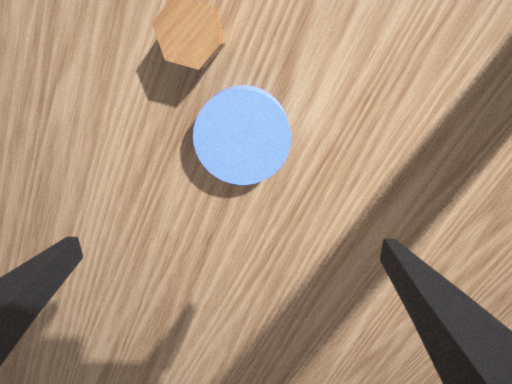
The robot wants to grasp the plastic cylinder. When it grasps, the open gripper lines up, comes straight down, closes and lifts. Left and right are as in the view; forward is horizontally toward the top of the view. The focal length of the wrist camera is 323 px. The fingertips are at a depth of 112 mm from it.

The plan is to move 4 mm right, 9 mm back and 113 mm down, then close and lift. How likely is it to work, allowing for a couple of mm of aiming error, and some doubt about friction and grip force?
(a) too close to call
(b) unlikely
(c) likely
b

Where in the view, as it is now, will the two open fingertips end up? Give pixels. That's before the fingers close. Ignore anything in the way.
[173, 162] and [328, 162]
